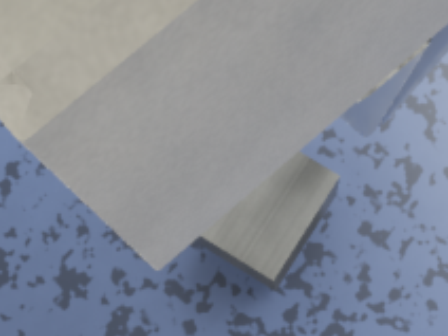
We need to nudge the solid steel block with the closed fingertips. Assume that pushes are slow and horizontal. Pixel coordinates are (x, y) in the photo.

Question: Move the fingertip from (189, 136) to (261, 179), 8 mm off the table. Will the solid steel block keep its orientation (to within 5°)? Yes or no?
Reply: No

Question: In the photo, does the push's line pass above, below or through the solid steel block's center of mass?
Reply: Above it

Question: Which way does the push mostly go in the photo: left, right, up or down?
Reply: right
